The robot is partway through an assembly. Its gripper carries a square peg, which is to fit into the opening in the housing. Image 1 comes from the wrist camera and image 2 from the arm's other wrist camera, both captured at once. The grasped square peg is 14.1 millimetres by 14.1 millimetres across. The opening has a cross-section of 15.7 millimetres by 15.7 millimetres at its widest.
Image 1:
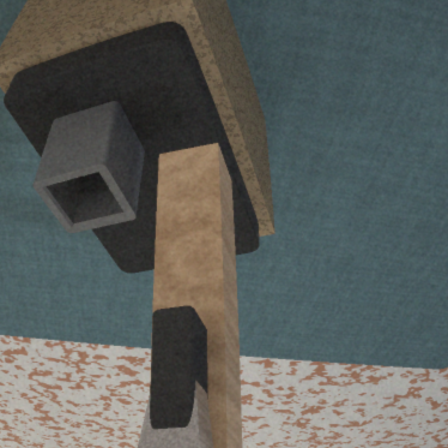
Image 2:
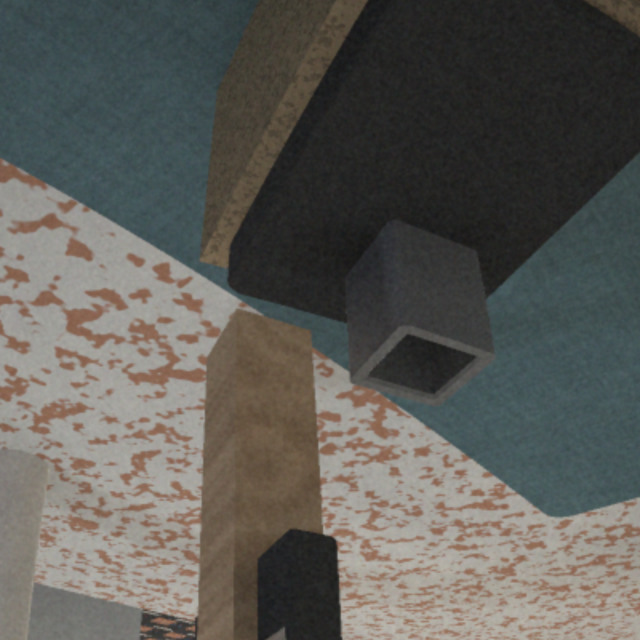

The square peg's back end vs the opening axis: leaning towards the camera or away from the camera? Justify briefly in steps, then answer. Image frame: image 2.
If it were straight, the square peg would be seen about 54° from end-on
It's seen about 48° from end-on
Its back end leans 54 - 48 = 6° towards the camera, so its tip points away from the camera
Answer: towards

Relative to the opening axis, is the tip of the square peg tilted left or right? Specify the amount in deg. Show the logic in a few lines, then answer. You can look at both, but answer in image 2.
Tip at (257, 340)
30 mm back along its center line: (259, 483)
If it were straight, that would be at (252, 491)
The difference has a component of 9.0 px right
At about 6.23 px/mm, that's 9.0 / 6.23 = 1.4 mm
Its back end leans asin(1.4 / 30) = 3° that way, so its tip points left
Answer: left, 3 degrees

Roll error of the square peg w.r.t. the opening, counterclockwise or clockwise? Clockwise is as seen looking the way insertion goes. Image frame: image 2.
clockwise

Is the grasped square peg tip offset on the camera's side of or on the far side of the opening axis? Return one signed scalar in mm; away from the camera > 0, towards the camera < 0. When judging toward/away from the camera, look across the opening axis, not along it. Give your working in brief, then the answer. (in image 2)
Image 2: tip at (257, 340), opening at (421, 368)
Image 1: tip at (196, 165), opening at (84, 201)
Let g be the gap along the axis, d the offset away from image 2's camera, and s the offset to the right in image 2
s ≈ -30.3 mm
In image 2 it looks -7.9 mm out along the axis: 0.83 g + 0.55 d + 0.07 s = -7.9
In image 1 it looks 24.1 mm across the axis (right is positive): -0.89 d - 0.45 s = 24.1
Solving: g = 0.8 mm, d = -11.8 mm
Answer: -11.8

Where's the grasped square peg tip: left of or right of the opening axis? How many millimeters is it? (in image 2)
left, 30.3 mm

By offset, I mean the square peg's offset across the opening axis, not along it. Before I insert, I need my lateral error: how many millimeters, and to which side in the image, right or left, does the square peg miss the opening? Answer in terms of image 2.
30.3 mm, left
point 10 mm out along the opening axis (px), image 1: (78, 229)
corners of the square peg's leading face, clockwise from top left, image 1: (163, 153), (215, 143), (227, 177), (179, 185)
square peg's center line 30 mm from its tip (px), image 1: (197, 272)
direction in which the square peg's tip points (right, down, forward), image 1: [0.01, -0.89, 0.45]
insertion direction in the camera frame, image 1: [0.05, -0.84, 0.54]
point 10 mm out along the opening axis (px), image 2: (425, 413)
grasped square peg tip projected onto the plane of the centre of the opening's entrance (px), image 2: (257, 336)
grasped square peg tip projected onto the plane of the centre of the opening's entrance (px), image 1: (196, 163)

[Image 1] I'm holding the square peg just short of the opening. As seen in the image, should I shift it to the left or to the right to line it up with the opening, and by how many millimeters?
To the left, 26.6 mm

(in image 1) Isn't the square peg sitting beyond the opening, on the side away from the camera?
No

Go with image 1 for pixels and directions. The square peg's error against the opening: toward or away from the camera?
Toward
